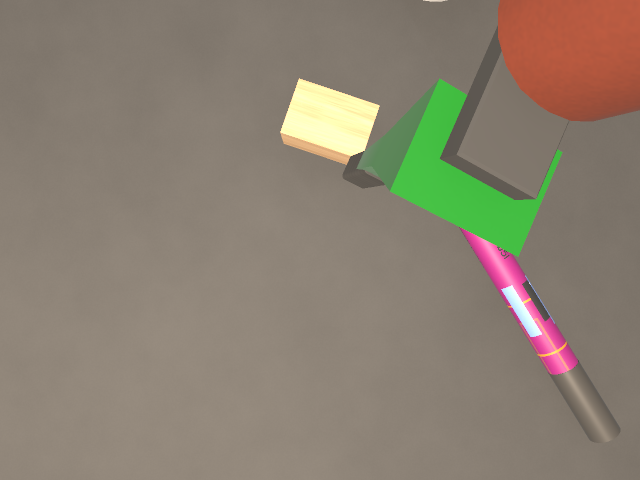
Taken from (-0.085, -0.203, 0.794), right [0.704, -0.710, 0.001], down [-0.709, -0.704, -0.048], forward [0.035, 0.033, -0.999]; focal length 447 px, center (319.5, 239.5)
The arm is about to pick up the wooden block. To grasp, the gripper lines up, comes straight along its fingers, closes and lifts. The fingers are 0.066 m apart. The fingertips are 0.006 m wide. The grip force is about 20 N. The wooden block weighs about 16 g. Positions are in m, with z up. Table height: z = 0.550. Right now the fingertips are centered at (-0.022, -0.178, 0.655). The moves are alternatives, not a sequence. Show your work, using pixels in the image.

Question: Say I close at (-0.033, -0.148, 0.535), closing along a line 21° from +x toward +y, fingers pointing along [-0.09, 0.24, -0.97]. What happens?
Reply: Open fingertips: (292, 184) and (338, 83)
Their height above the table: -0.015 m
Way in: a finger hits the table at (303, 188).
Answer: A finger hits the table on the way in.

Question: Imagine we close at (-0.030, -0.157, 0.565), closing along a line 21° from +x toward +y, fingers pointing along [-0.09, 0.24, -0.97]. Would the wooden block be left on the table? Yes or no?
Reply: Open fingertips: (306, 181) and (357, 67)
Their height above the table: 0.015 m
Way in: clear.
The fingers overlap it by 0.007 m from their tips.
Width at the pads: 0.029 m
Once gripped, the pads press on it about 5° from head-on.
Weight: about 16 g
Center of mass: (329, 125)
The pads can hold that.
Answer: No

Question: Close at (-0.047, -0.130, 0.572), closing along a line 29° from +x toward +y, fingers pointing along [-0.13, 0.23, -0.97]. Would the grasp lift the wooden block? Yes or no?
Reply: Open fingertips: (253, 169) and (289, 45)
Their height above the table: 0.022 m
Way in: clear.
Between the pads: nothing. They close 0.005 m to the side of it.
Answer: No

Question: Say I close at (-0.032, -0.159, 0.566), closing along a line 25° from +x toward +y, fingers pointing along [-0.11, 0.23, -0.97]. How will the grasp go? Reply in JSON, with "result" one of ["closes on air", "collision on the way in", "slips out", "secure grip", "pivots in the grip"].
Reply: Open fingertips: (310, 188) and (353, 70)
Their height above the table: 0.016 m
Way in: clear.
The fingers overlap it by 0.007 m from their tips.
Width at the pads: 0.028 m
Once gripped, the pads press on it head-on.
Weight: about 16 g
Center of mass: (329, 125)
The pads can hold that.
Answer: {"result": "secure grip"}
